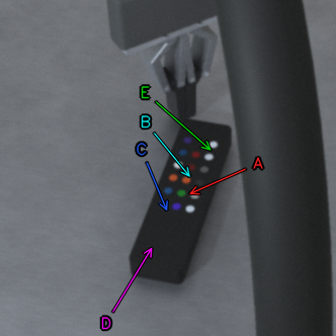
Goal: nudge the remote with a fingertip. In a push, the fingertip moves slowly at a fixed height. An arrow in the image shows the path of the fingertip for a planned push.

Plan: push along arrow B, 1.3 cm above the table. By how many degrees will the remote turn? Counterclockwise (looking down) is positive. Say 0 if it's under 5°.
-22
